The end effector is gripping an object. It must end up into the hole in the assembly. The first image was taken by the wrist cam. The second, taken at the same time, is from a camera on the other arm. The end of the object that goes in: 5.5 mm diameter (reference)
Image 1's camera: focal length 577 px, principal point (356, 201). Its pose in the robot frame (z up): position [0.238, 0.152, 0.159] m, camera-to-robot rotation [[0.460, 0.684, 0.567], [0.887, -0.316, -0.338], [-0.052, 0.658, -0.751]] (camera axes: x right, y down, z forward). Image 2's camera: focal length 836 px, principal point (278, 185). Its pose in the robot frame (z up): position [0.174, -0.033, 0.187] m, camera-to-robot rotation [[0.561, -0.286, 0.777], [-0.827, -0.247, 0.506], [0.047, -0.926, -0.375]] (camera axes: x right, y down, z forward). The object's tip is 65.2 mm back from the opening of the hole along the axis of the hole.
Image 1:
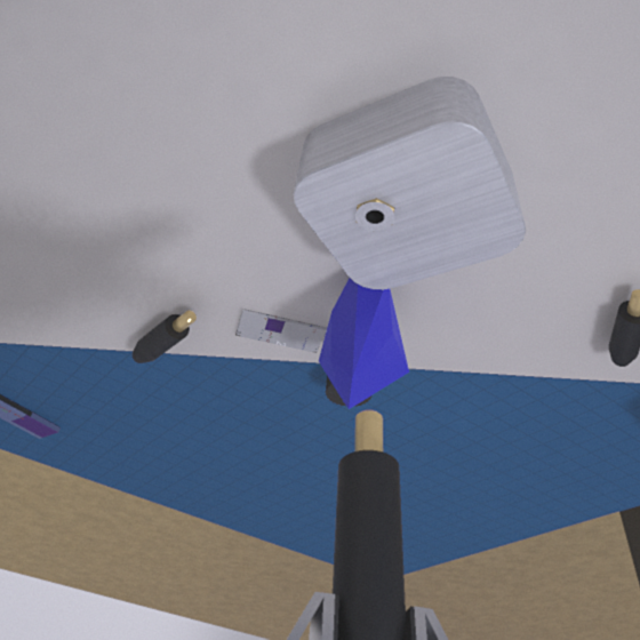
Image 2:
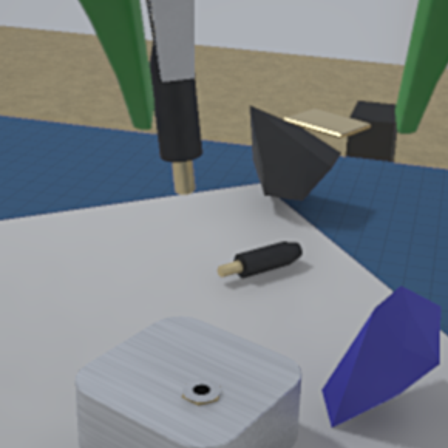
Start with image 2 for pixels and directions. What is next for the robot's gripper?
Swing the object's tail end 6° right, pivoting on its tip. Move the object 5 mm right and 2 mm away from the camera. Then slide it straight in.
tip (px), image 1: (369, 415)
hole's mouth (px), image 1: (375, 216)
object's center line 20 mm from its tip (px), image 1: (368, 516)
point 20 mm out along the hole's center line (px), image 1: (372, 267)
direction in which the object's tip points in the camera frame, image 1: [0.02, -0.58, 0.82]
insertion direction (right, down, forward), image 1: [0.05, -0.66, 0.75]
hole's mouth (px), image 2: (201, 389)
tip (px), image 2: (185, 192)
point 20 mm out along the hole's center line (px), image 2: (202, 332)
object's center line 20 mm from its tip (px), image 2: (177, 122)
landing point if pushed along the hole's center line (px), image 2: (184, 393)
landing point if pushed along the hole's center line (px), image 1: (377, 203)
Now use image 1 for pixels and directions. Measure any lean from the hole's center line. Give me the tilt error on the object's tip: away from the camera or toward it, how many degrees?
Away from the camera, 6°
